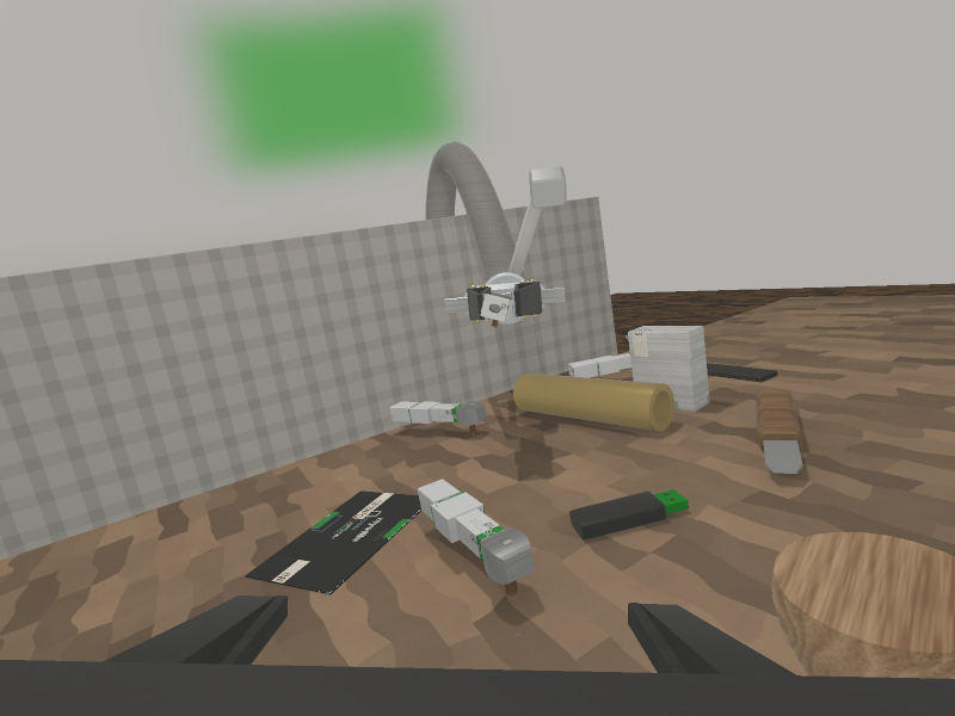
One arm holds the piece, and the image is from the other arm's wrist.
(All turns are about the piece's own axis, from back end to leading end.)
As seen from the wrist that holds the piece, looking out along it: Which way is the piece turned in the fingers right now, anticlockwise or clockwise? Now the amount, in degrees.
anticlockwise, 19.7°
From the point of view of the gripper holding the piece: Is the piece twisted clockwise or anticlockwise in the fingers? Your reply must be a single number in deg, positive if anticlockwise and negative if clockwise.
19.7
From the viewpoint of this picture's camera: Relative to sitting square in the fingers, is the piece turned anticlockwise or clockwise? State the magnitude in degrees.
clockwise, 19.7°
